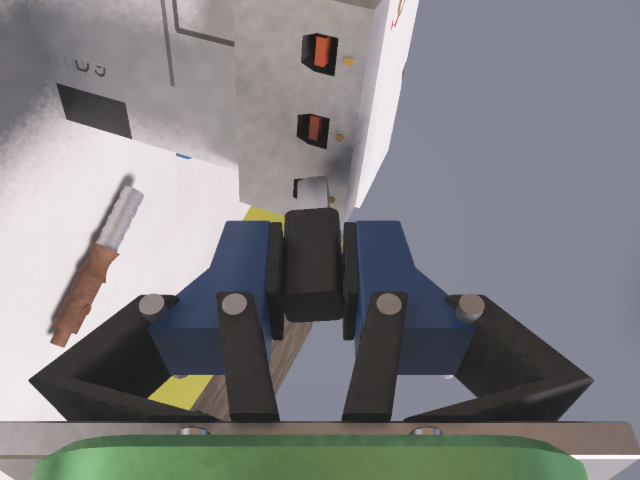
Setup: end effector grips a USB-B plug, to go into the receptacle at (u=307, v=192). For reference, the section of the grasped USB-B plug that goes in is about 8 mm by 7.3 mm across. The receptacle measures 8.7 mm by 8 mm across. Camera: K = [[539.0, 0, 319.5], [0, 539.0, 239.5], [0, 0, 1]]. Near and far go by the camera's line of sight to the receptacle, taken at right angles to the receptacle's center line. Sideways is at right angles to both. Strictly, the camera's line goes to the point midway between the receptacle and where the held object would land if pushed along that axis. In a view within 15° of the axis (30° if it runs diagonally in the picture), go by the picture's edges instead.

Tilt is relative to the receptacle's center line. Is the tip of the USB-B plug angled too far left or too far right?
Too far left
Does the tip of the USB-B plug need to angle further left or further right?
Further right
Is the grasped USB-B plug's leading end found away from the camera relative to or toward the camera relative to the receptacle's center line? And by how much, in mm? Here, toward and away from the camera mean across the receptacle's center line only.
6.9 mm toward
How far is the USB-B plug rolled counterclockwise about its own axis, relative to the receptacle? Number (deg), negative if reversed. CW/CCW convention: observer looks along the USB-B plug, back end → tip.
10
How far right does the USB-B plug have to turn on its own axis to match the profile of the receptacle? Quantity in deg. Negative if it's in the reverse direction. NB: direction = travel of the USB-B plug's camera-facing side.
10
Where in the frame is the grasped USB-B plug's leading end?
[313, 187]
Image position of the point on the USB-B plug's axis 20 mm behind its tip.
[313, 250]
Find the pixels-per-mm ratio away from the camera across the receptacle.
2.8
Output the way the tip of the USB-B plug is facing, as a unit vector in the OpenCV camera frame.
[0.00, -0.78, 0.63]
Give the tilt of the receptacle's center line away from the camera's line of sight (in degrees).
43
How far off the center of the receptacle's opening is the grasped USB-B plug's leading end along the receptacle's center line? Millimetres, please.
4.7 mm
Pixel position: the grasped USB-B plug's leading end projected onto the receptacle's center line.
[300, 202]
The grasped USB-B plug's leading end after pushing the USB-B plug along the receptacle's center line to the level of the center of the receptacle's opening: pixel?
[320, 177]
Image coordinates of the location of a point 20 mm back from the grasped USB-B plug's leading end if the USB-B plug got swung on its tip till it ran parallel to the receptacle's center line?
[282, 238]
